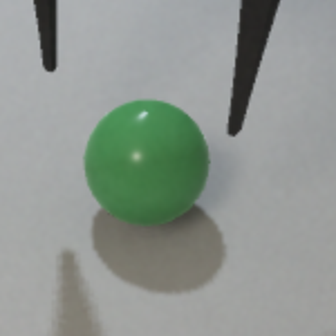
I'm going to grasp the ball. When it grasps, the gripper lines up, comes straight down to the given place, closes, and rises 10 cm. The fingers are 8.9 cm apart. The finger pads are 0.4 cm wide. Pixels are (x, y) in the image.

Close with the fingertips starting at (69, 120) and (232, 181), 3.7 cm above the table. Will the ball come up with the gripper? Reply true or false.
true
